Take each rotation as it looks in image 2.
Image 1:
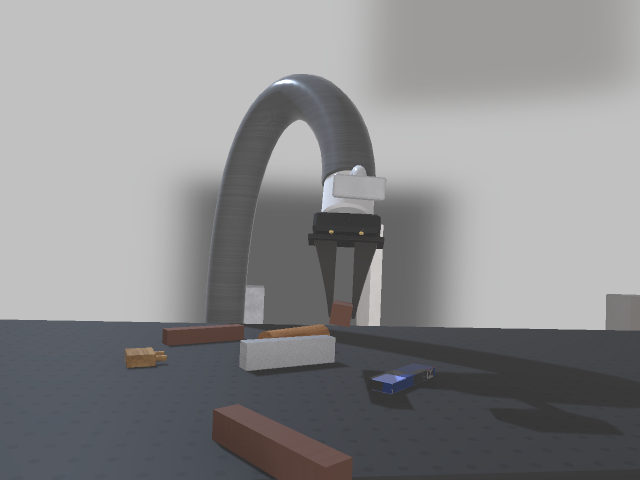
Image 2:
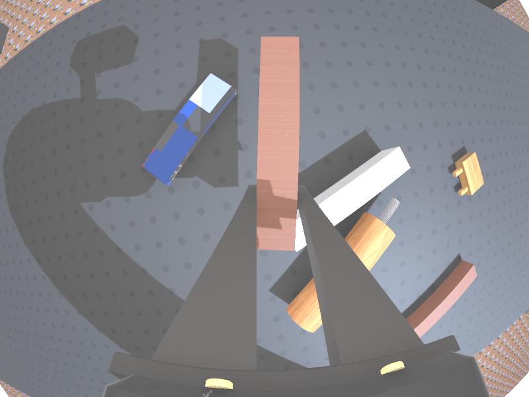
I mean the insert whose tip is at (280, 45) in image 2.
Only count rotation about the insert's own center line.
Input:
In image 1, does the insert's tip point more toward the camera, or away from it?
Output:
toward
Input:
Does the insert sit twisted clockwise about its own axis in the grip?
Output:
no
